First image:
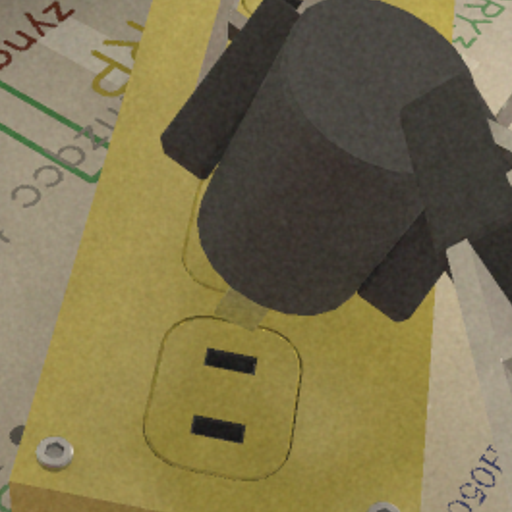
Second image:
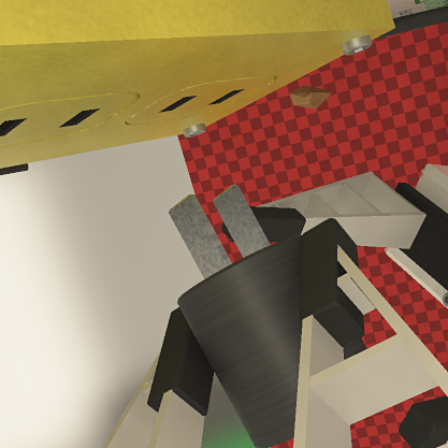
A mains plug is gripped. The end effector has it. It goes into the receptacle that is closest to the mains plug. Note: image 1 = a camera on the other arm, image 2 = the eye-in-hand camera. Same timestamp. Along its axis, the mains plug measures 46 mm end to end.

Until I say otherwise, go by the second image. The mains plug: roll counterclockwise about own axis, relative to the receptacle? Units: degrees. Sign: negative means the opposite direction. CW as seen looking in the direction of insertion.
-8

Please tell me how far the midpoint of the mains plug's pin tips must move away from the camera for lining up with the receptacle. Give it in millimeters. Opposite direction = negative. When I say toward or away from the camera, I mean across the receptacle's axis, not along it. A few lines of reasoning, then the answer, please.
The second image: tip at [203, 196], receptacle at [202, 100]
The first image: tip at [246, 288], receptacle at [224, 394]
Let g be the gap along the axis, d the offset away from the second image's camera, and s the offset to the right in the second image
s ≈ -6.0 mm
In the second image it looks 16.3 mm out along the axis: 0.98 g + 0.18 d = 16.3
In the first image it looks -0.4 mm across the axis (right is positive): -0.71 d + 0.7 s = -0.4
Solving: g = 17.6 mm, d = -5.4 mm
So: 5.4

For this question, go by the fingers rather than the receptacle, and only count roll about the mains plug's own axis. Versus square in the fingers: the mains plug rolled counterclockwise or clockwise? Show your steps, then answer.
Across its tip, its midline runs from [193, 204] to [213, 188]
Square in the fingers, that would run from [190, 204] to [216, 188]
So it's rolled about 14° counterclockwise
So: counterclockwise

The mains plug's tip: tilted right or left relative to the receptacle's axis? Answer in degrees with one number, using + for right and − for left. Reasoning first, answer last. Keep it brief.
Tip at [203, 196]
30 mm back along its center line: [279, 336]
If it were straight, that would be at [256, 344]
The difference has a component of 24.6 px right
At about 5.26 px/mm, that's 24.6 / 5.26 = 4.7 mm
Its rear end leans asin(4.7 / 30) = 9° that way, so its tip points left
So: -9

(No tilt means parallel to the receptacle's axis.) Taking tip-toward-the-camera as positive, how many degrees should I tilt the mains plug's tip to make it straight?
9 degrees

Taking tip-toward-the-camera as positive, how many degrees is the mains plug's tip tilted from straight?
-9 degrees

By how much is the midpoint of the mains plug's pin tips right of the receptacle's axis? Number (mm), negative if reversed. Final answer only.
-6.0

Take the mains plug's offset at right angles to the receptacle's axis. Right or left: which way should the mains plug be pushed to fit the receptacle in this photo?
It should be pushed to the right.
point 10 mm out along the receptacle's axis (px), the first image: [232, 360]
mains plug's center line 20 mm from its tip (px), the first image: [298, 209]
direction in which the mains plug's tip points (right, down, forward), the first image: [-0.31, 0.49, 0.81]
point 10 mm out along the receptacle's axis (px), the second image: [220, 150]
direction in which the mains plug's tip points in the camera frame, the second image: [-0.48, -0.88, 0.01]
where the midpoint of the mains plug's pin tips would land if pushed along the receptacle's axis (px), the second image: [170, 105]
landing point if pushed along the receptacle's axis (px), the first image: [231, 352]

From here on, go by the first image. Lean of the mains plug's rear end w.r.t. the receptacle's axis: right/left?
right

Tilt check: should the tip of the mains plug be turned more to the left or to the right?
right
